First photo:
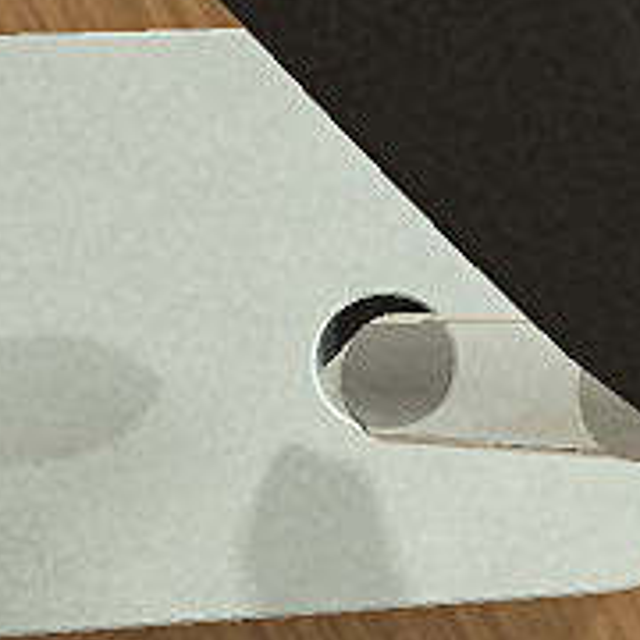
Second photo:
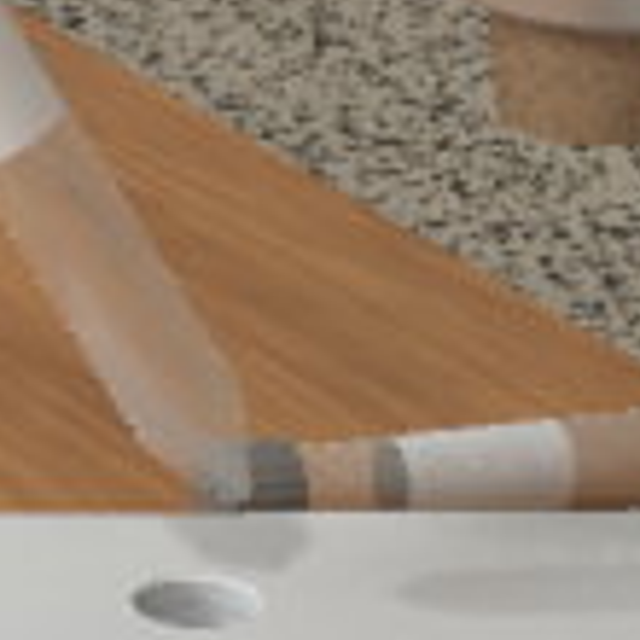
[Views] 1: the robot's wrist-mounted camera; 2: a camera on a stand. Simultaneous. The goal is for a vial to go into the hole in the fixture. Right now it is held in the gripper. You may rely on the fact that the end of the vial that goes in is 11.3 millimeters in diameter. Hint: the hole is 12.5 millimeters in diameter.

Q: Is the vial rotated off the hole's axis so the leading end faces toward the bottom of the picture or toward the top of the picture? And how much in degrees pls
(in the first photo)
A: Down, 1°
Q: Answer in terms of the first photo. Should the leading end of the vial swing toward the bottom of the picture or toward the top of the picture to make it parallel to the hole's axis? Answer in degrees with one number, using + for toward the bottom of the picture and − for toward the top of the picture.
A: -1
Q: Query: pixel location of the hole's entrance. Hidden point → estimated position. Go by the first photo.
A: [385, 362]
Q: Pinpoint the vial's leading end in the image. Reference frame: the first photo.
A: [338, 375]
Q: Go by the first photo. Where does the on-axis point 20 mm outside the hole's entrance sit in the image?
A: [378, 376]
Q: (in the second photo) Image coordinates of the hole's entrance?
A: [197, 601]
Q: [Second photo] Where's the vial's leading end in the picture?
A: [239, 493]
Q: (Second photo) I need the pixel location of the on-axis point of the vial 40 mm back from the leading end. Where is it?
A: [38, 171]
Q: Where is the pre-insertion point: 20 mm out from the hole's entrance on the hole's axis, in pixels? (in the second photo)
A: [207, 412]
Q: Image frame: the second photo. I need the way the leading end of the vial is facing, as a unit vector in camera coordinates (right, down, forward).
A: [0.48, 0.82, 0.29]
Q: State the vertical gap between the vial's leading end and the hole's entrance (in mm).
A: 11 mm
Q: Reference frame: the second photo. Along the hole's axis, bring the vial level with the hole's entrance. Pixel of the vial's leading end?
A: [233, 599]
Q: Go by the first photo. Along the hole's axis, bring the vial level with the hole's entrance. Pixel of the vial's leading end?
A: [343, 367]
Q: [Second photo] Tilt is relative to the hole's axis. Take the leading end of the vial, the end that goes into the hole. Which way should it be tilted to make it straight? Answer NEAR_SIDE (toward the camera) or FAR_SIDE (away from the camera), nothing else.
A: NEAR_SIDE
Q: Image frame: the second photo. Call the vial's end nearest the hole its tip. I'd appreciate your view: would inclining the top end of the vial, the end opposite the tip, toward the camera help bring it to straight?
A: No
